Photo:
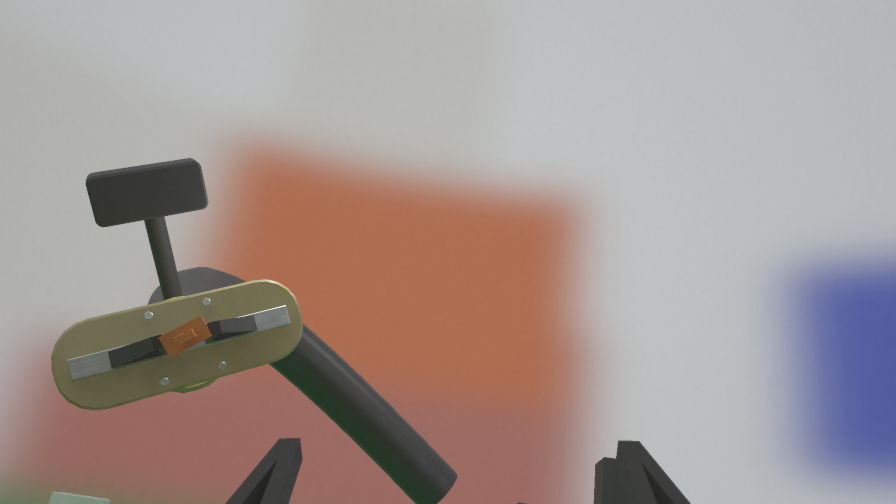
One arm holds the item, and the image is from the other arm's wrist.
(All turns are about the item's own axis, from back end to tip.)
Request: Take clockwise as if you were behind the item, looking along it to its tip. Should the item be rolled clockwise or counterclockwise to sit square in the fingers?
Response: Counterclockwise

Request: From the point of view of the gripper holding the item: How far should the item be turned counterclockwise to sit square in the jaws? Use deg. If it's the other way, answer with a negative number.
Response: 14.8

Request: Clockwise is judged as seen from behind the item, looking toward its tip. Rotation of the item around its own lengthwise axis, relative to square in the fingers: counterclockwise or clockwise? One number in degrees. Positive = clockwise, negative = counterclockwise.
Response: 14.8

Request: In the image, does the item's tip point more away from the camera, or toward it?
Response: Toward

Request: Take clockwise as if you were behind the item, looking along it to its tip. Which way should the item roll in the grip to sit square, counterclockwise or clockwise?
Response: Counterclockwise
